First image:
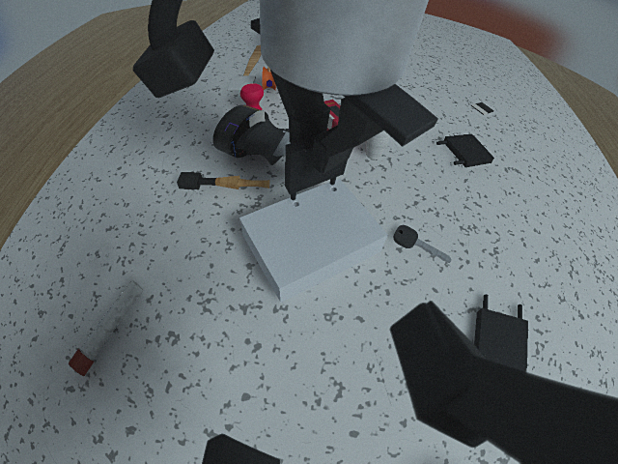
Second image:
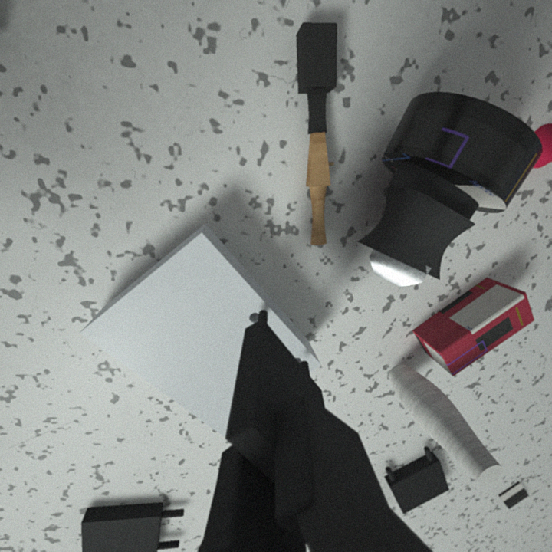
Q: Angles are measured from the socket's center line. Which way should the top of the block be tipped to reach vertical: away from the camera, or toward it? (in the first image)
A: away
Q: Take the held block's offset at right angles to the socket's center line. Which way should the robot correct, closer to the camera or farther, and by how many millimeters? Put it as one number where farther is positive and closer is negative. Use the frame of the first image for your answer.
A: -3.0 mm
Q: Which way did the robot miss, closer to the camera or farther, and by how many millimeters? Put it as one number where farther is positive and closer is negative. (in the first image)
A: +3.0 mm
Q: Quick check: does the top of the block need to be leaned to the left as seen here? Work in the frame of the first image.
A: Yes.
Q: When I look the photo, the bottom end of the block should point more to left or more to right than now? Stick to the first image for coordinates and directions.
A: right
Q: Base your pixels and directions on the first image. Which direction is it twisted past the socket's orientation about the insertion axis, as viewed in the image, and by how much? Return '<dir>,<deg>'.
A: clockwise,2.5
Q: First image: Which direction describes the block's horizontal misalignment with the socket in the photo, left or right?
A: Left
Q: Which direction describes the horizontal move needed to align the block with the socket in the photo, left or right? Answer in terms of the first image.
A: Right
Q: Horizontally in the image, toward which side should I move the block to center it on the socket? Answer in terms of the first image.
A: The right.
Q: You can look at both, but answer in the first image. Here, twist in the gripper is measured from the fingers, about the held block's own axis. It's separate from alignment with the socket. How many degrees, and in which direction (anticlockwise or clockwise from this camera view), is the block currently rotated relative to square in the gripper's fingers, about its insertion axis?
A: 11.7°, clockwise
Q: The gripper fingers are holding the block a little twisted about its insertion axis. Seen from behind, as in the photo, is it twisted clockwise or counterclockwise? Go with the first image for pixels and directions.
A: Clockwise
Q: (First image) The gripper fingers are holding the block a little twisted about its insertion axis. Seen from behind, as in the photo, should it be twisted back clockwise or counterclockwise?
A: Counterclockwise
